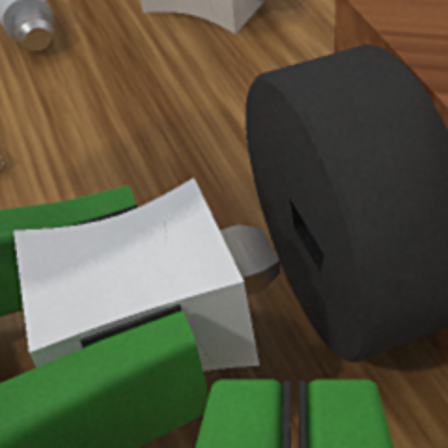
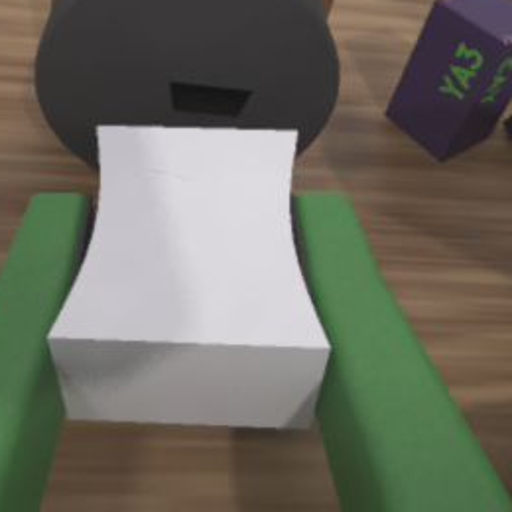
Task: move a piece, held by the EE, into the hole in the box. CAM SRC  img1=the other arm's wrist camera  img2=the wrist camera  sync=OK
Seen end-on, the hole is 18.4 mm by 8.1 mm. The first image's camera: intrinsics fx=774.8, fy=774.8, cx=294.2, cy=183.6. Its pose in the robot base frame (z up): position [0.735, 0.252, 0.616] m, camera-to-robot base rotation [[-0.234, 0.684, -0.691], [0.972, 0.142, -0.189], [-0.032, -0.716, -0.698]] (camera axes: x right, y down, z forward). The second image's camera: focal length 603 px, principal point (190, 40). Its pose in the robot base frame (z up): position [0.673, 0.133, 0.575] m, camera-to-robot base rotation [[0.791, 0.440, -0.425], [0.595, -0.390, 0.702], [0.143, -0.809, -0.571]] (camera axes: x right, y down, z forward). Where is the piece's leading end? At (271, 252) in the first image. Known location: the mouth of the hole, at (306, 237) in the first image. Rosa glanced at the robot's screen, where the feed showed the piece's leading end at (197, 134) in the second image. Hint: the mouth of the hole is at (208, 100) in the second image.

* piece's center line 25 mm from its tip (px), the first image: (162, 287)
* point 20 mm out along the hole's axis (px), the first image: (221, 267)
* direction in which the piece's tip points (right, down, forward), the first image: [0.93, -0.28, 0.23]
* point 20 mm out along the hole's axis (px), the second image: (210, 168)
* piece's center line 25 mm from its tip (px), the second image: (194, 232)
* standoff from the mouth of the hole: 7.7 mm
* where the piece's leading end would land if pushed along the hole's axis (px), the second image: (197, 110)
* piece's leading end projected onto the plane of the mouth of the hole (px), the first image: (303, 241)

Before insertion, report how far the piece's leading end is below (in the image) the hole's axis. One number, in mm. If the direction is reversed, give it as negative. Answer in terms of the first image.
0.5

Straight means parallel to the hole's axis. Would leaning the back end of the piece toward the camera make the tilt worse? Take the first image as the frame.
No

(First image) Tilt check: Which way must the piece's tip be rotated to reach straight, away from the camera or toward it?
The tip must be rotated 2° away from the camera.

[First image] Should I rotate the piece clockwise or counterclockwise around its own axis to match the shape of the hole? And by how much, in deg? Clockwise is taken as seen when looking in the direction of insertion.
clockwise, 8°

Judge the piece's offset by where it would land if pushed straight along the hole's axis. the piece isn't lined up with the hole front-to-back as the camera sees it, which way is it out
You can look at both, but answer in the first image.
back, away from the camera

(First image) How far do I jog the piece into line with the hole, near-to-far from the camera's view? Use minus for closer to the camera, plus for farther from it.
-3.7 mm
